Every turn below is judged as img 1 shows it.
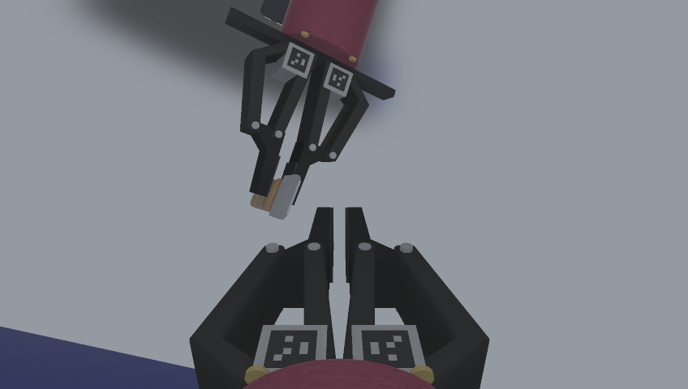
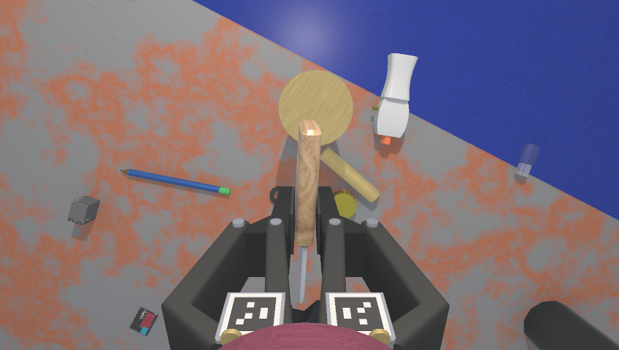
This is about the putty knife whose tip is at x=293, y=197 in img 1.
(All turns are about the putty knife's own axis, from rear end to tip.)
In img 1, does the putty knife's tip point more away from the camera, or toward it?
Toward

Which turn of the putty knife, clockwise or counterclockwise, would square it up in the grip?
Counterclockwise

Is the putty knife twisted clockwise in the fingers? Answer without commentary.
Yes
